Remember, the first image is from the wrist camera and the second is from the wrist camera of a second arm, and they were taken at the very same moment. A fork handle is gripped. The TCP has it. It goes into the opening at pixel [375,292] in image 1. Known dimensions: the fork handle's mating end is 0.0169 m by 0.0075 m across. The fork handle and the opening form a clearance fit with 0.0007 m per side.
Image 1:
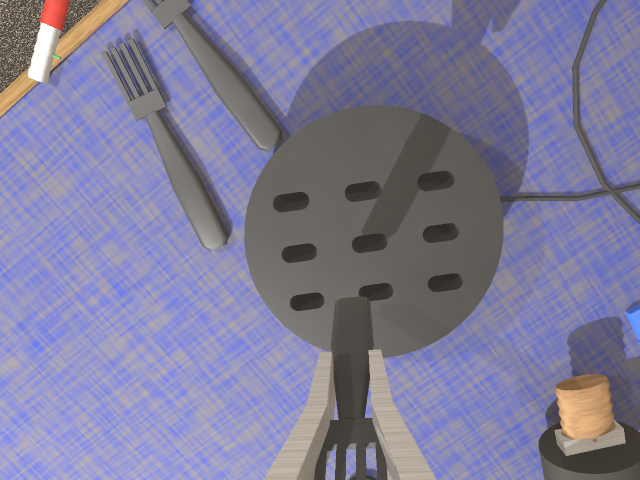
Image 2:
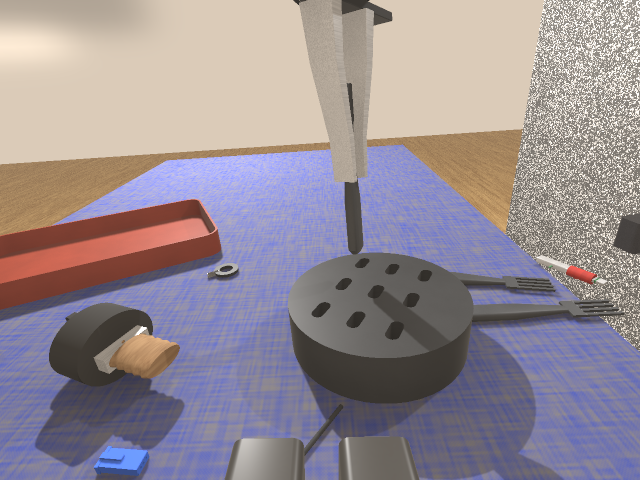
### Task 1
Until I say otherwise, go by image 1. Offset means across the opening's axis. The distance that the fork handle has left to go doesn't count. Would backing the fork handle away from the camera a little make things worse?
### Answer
No
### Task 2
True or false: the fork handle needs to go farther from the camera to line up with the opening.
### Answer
True
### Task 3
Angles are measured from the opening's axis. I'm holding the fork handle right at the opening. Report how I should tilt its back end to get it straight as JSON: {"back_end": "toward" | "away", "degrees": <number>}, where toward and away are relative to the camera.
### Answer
{"back_end": "toward", "degrees": 4}
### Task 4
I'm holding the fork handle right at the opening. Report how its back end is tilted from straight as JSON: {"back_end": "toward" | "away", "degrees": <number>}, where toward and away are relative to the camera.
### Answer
{"back_end": "away", "degrees": 4}
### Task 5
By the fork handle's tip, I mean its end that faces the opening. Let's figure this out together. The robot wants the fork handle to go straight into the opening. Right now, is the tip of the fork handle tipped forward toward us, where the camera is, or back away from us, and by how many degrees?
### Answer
Forward toward us, 4 degrees.
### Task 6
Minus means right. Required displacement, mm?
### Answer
-12.2 mm
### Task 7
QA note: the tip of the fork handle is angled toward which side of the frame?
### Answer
Right
